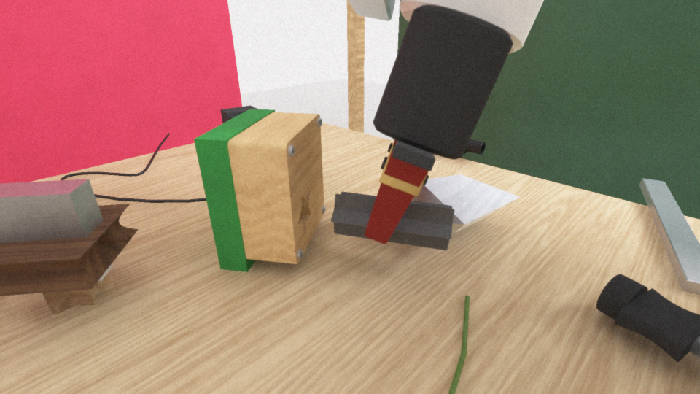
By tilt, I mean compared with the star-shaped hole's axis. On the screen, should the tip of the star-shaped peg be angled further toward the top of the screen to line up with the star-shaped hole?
No

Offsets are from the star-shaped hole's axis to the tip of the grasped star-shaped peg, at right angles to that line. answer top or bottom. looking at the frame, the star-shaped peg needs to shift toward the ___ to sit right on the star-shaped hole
bottom

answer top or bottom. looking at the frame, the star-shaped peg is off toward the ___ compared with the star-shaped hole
top
